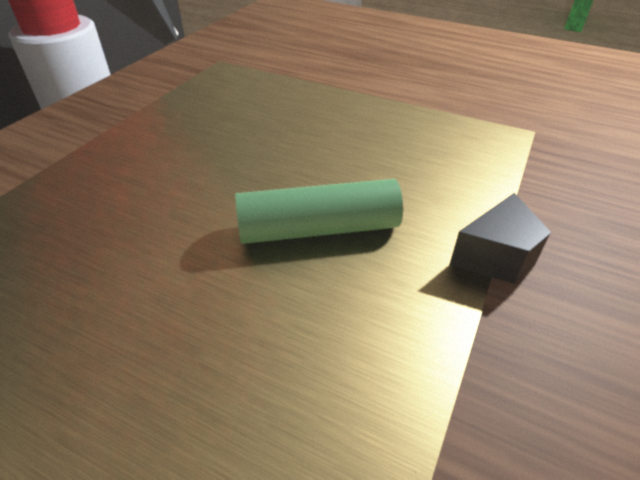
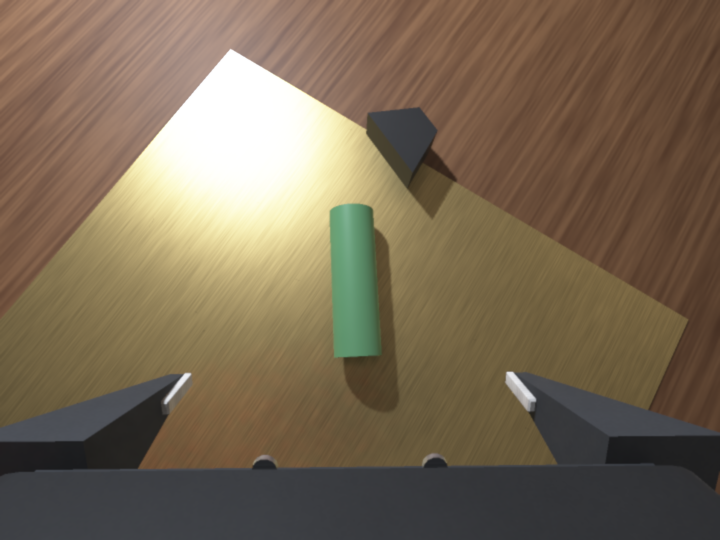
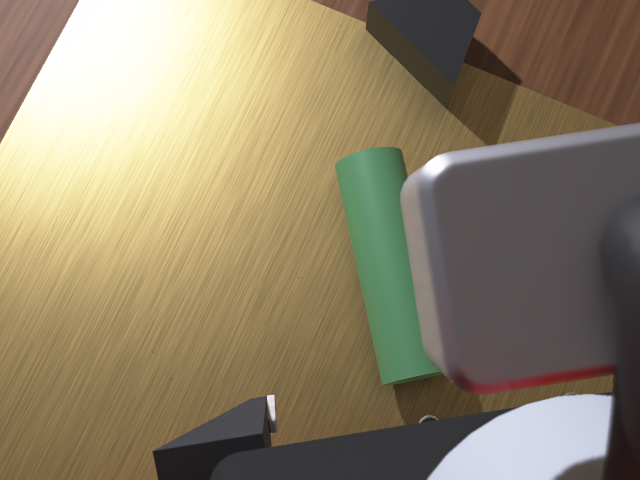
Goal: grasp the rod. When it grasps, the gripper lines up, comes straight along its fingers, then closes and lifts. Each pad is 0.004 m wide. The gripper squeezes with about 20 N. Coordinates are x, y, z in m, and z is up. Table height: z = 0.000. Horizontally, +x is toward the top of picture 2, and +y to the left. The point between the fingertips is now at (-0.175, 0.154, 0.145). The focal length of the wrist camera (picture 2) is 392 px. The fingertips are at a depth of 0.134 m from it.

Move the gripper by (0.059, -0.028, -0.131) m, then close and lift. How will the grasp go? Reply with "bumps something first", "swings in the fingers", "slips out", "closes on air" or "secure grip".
secure grip

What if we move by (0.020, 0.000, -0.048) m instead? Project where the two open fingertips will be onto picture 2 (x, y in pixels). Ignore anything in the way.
(236, 329) and (463, 329)

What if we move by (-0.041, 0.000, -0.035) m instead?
(217, 478) and (480, 475)

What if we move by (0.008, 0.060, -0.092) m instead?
(151, 356) and (339, 355)

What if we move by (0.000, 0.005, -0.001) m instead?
(179, 378) and (489, 377)
